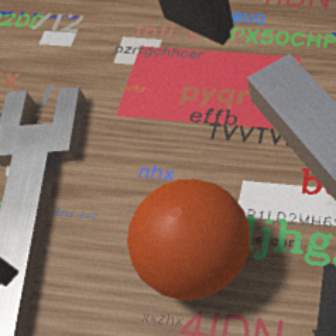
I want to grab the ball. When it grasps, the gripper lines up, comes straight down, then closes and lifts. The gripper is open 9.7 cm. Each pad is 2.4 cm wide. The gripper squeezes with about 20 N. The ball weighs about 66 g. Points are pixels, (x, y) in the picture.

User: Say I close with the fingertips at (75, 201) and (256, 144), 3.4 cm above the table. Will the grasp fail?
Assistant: Yes
